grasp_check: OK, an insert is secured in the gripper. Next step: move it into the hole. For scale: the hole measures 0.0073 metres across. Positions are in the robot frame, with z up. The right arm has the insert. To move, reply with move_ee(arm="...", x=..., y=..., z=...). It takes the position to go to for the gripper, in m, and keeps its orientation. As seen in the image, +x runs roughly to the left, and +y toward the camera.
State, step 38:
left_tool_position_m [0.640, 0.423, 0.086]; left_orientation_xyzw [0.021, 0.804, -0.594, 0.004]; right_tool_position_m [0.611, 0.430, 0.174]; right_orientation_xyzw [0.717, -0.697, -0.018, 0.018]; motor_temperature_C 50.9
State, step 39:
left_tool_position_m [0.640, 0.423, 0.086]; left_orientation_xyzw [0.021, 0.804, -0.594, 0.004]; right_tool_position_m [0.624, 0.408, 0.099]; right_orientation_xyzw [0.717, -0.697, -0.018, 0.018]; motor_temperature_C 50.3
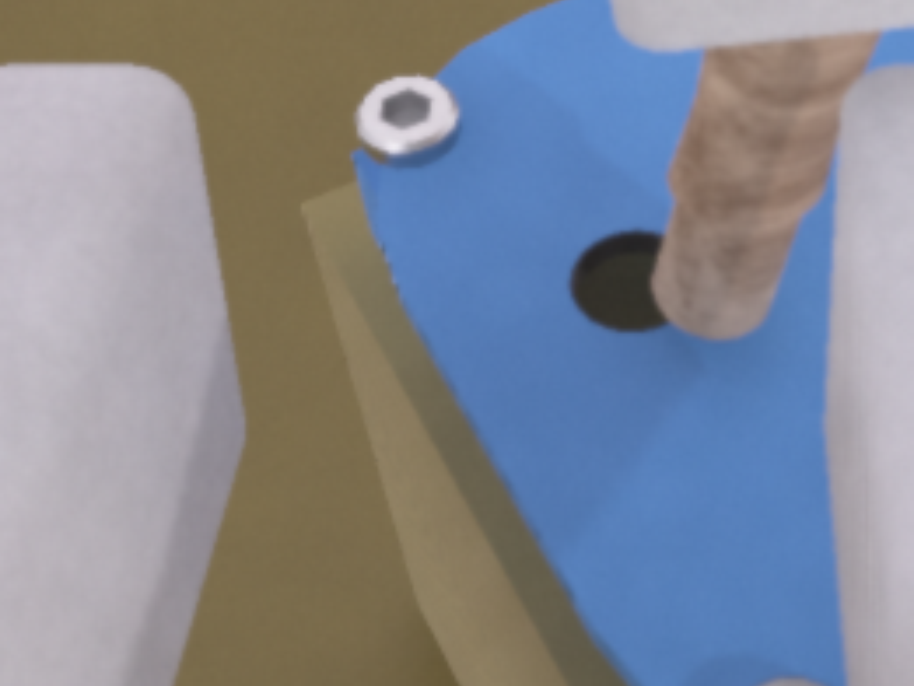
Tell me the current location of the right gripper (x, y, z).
[0.624, 0.408, 0.099]

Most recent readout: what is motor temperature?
50.3 C
